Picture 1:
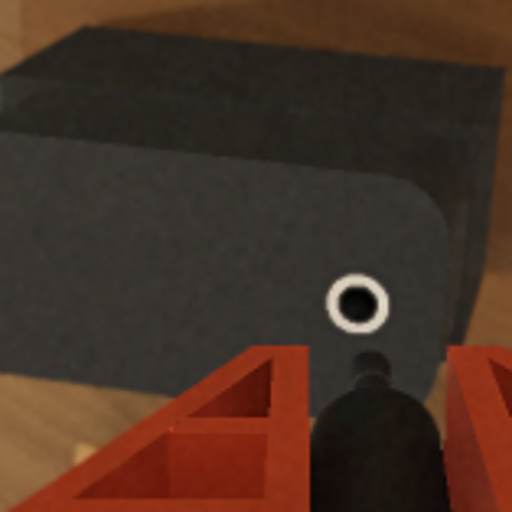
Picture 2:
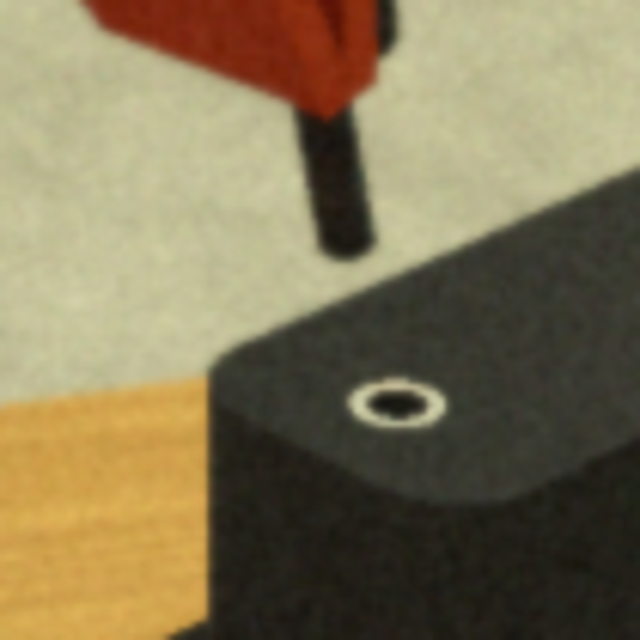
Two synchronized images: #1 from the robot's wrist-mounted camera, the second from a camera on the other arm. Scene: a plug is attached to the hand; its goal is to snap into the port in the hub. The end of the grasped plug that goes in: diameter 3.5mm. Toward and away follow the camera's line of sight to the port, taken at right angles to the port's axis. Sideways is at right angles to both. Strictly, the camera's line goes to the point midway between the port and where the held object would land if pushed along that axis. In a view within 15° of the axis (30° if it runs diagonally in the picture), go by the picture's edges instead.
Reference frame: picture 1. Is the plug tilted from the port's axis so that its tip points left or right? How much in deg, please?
left, 11°
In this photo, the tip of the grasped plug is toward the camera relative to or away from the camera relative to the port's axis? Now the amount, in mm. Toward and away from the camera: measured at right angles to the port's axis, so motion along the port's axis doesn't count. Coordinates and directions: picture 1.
away, 0.4 mm
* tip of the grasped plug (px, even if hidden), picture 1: (370, 366)
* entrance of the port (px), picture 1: (357, 304)
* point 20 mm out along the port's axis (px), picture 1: (316, 388)
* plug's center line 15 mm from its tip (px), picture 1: (375, 452)
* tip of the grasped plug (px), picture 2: (348, 251)
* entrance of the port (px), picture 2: (397, 405)
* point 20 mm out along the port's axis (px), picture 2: (405, 97)
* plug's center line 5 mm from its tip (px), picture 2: (335, 177)
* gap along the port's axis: 10.7 mm
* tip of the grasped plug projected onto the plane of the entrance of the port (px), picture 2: (345, 412)
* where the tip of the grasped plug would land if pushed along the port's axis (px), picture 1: (388, 322)
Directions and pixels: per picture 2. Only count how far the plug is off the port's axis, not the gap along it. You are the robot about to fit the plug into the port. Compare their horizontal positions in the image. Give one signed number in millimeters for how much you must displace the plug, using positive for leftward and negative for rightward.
-3.1 mm
